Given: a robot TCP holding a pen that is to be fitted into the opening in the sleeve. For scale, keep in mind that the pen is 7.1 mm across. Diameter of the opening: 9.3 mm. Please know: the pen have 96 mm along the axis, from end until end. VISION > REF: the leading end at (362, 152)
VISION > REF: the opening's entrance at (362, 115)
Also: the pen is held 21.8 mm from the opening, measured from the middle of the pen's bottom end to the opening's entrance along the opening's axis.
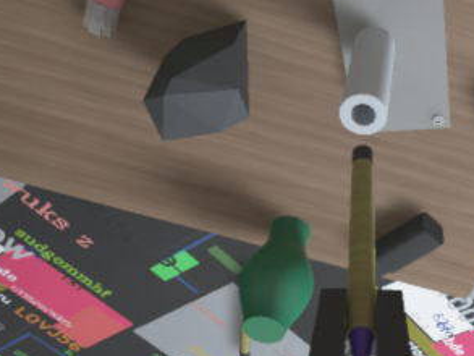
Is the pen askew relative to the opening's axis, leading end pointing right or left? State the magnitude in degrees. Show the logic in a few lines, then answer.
Leading end at (362, 152)
50 mm back along its center line: (361, 247)
If it were straight, that would be at (345, 259)
The difference has a component of 14.1 px right
At about 3.66 px/mm, that's 14.1 / 3.66 = 3.9 mm
Its tail end leans asin(3.9 / 50) = 4° that way, so its leading end points left
Answer: 4° left
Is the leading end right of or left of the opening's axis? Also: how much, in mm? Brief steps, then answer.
Leading end at (362, 152), opening at (362, 115)
Gap along the axis ≈ 21.8 mm
Pushed straight in, it lands at (368, 116)
Its miss has a component of 5.8 px right
Scale that way ≈ 2.73 px/mm
Offset = 5.8 / 2.73 = 2.1 mm
Answer: 2.1 mm right
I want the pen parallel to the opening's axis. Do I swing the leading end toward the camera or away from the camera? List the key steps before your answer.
Leading end at (362, 152)
50 mm back along its center line: (361, 247)
If it were straight, that would be at (345, 259)
The difference has a component of 13.3 px toward the camera
At about 2.54 px/mm, that's 13.3 / 2.54 = 5.2 mm
Its tail end leans asin(5.2 / 50) = 6° that way, so its leading end points away from the camera
Answer: Toward
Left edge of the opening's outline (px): (350, 112)
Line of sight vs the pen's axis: 31°
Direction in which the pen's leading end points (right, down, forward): [-0.01, -0.56, 0.83]
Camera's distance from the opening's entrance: 22.4 cm
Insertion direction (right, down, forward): [0.08, -0.64, 0.77]
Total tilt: 7°
